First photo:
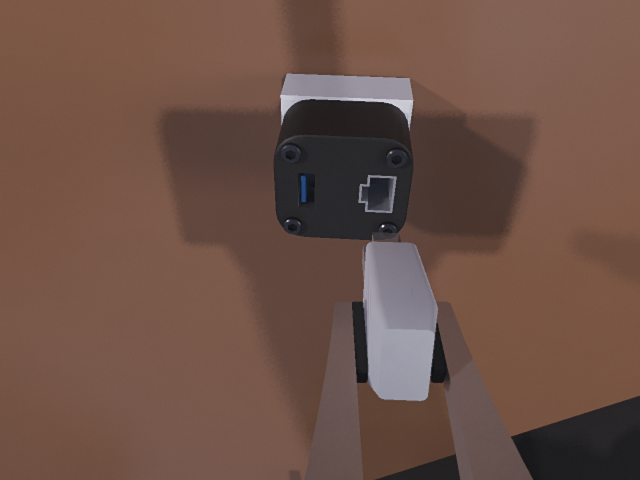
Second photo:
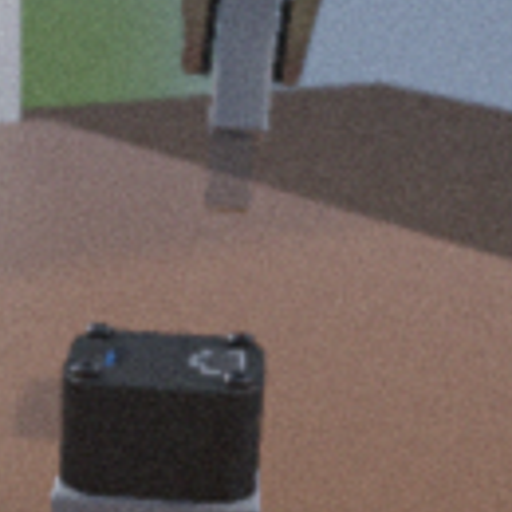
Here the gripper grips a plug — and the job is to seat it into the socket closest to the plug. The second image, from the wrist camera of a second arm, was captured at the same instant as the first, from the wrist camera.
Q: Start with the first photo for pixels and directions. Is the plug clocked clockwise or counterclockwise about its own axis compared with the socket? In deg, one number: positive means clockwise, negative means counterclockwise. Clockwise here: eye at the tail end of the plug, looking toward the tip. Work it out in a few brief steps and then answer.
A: Across its tip, its midline runs from [366, 253] to [401, 254]
Matched to the socket, that would run from [366, 252] to [401, 254]
So it's rolled about 1° counterclockwise
=> -1
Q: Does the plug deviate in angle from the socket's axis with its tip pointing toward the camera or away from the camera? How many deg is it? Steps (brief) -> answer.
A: Tip at [384, 253]
30 mm back along its center line: [395, 310]
If it were straight, that would be at [388, 346]
The difference has a component of 29.7 px toward the camera
At about 3.21 px/mm, that's 29.7 / 3.21 = 9.3 mm
Its tail end leans asin(9.3 / 30) = 18° that way, so its tip points away from the camera
=> away, 18 deg
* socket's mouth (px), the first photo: [380, 194]
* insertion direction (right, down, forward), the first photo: [0.06, -0.63, 0.77]
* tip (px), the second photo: [231, 210]
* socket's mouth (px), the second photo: [222, 362]
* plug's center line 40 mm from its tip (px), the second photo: [247, 12]
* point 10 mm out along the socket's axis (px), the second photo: [225, 316]
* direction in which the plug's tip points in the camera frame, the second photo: [-0.08, 1.00, 0.05]
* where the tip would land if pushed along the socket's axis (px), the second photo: [222, 357]
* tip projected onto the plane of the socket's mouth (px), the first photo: [380, 185]
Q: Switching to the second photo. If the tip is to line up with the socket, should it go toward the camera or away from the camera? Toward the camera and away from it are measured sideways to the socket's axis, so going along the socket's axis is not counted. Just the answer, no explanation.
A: toward
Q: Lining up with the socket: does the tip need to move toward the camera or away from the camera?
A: toward
